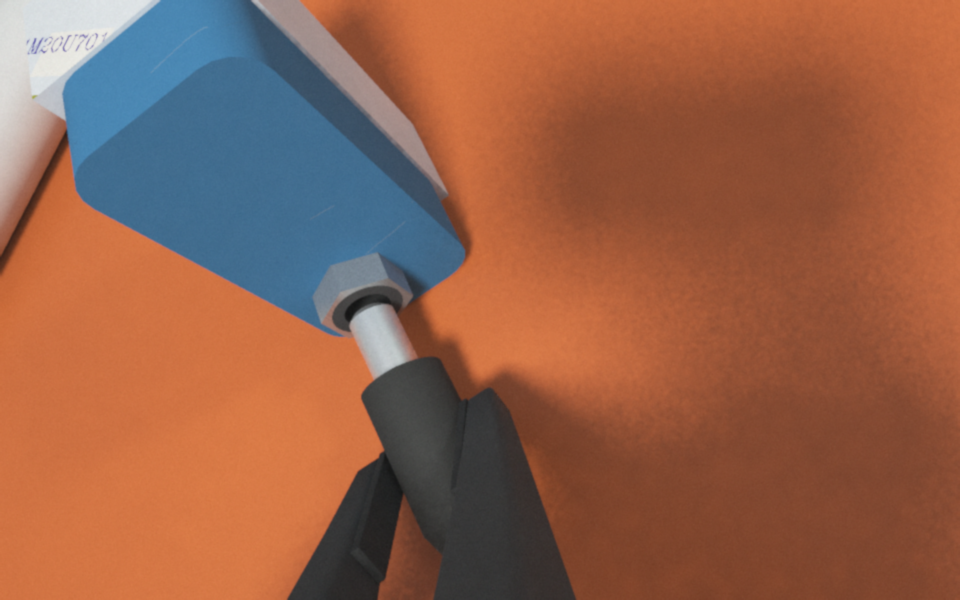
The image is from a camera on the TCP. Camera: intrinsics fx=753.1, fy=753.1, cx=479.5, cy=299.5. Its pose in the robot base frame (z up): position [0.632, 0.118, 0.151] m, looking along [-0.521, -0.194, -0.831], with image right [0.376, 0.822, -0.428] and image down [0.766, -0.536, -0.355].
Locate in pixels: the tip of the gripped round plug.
x=368, y=312

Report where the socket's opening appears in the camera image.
x=367, y=309

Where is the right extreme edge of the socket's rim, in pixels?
x=390, y=300

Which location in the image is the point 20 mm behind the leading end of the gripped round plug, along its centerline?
x=416, y=411

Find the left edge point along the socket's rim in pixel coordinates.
x=345, y=318

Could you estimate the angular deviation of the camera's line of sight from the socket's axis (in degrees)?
56°

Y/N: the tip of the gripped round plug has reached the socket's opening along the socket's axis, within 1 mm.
yes

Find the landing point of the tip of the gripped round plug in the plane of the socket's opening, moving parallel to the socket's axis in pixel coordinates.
x=367, y=309

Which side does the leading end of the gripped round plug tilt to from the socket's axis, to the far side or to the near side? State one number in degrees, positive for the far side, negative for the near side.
-9

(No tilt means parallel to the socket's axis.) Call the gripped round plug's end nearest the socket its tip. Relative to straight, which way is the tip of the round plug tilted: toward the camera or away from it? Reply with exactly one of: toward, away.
toward

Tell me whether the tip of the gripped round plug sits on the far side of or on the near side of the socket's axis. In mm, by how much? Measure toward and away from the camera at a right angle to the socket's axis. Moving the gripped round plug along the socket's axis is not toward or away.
0 mm

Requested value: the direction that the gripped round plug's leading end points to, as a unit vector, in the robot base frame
[-0.98, -0.01, 0.18]

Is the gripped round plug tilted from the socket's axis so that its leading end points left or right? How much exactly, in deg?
left, 4°

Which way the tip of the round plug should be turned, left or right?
It should be turned to the right.

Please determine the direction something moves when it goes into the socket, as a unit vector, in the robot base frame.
[-1.00, 0.00, 0.00]
